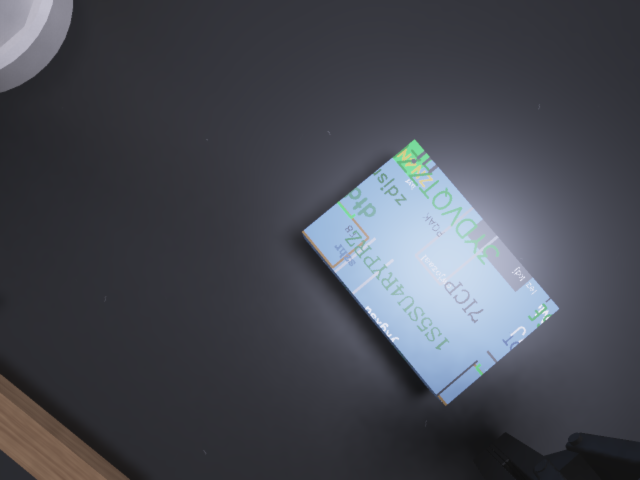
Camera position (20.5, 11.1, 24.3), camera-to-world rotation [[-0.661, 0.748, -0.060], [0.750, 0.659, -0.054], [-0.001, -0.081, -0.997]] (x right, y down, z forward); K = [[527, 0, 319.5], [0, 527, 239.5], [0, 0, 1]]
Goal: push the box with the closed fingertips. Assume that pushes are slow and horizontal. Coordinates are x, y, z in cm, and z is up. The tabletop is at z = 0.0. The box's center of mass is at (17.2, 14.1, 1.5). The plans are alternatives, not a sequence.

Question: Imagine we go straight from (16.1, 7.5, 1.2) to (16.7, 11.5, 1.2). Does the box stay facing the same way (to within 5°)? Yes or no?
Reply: Yes

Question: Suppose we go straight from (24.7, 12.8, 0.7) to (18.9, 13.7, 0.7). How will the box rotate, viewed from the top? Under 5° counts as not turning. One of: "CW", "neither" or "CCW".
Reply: neither

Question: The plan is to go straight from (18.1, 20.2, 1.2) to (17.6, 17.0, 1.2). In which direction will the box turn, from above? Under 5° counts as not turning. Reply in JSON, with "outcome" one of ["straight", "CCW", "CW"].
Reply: {"outcome": "straight"}

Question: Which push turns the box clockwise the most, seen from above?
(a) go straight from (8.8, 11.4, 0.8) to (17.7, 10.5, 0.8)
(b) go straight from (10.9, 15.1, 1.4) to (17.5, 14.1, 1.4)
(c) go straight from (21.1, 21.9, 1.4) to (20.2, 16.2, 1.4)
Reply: (c)

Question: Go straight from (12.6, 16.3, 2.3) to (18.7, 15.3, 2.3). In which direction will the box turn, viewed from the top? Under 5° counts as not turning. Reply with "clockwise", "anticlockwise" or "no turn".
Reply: clockwise

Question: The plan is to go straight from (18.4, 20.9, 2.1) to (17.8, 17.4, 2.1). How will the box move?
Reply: It slides along with almost no turn.

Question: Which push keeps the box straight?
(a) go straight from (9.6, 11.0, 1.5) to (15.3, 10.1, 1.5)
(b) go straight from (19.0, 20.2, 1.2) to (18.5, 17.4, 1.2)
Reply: (b)
